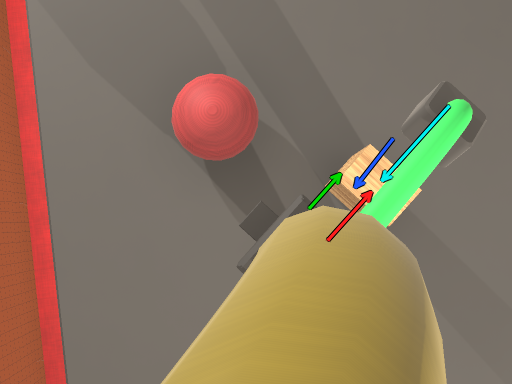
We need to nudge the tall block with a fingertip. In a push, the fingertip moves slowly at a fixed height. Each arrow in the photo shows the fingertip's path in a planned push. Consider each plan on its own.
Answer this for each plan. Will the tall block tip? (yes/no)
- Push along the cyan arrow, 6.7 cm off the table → yes
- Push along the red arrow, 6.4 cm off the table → yes
